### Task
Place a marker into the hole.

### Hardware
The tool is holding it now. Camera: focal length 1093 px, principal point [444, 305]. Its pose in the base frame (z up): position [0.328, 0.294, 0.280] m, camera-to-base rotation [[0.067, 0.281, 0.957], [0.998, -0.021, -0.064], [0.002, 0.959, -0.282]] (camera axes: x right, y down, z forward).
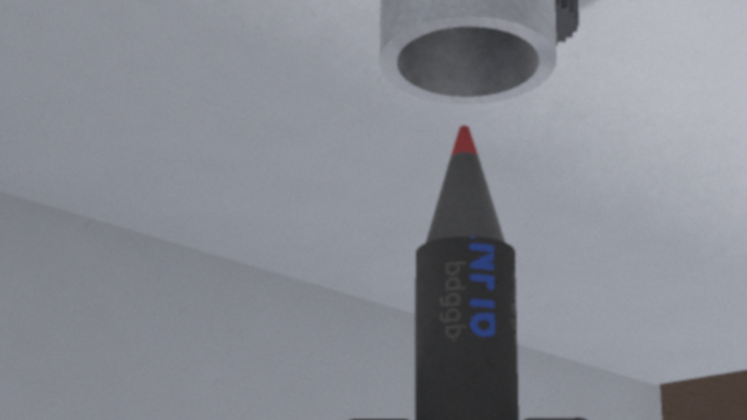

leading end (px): [464, 127]
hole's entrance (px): [467, 63]
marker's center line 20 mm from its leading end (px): [465, 247]
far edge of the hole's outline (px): [468, 96]
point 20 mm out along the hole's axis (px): [469, 182]
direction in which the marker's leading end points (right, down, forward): [0.00, -0.96, 0.28]
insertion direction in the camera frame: [0.00, -0.96, 0.28]
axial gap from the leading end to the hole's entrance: 9.3 mm
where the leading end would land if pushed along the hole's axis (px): [463, 74]
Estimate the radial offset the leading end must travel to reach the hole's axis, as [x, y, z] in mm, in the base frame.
[-3.2, 0.8, 0.0]
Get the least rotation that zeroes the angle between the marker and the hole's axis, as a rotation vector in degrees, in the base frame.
[0, 0, 0]
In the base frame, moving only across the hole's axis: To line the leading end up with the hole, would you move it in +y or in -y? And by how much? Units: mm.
0.8 mm +y
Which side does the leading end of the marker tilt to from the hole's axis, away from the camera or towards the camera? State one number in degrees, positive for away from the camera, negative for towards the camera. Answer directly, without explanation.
0
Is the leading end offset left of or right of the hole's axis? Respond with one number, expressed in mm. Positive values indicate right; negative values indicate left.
-0.7
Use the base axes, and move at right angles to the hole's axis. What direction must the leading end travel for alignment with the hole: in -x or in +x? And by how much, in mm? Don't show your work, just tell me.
3.2 mm -x
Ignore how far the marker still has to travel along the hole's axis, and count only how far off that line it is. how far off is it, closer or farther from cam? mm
farther, 3.3 mm
